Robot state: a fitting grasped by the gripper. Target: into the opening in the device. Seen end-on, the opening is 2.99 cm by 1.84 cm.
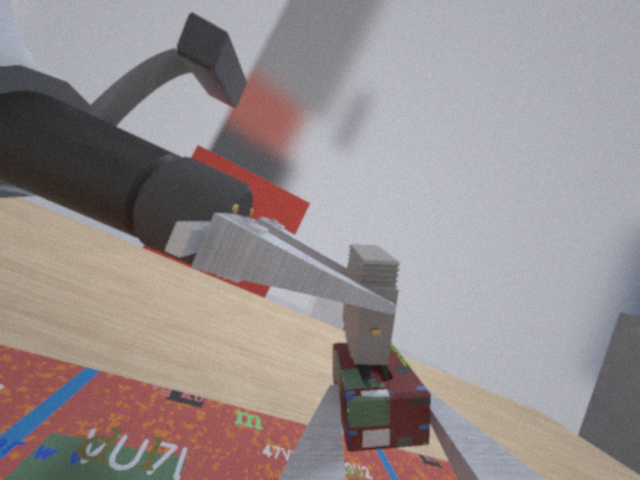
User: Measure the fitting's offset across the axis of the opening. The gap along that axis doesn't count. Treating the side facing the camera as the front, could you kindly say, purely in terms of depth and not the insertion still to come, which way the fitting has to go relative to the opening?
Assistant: Toward the front
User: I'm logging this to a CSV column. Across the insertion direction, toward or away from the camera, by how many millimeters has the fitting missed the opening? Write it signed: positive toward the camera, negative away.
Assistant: -16.6
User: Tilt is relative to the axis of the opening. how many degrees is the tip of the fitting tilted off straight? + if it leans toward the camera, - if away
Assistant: -6°
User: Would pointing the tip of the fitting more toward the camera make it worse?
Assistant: No
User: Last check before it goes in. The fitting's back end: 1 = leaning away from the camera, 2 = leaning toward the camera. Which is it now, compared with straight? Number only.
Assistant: 2
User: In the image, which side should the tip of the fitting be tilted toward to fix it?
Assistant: Right
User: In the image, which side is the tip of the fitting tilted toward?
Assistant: Left
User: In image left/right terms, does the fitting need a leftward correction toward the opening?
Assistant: No
